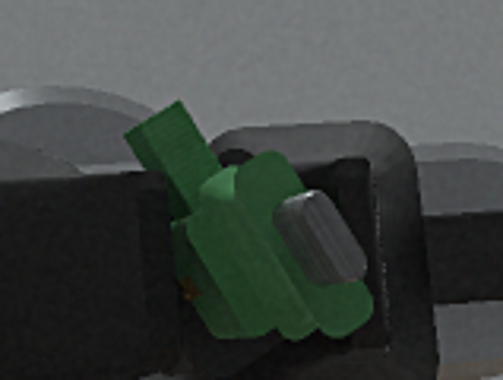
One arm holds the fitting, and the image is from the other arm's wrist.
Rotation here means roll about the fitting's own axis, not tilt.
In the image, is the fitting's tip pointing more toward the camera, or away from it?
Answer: toward
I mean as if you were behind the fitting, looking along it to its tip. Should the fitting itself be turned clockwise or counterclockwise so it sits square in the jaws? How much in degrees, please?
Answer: counterclockwise, 27°
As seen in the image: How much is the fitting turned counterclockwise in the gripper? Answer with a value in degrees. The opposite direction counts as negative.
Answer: 27
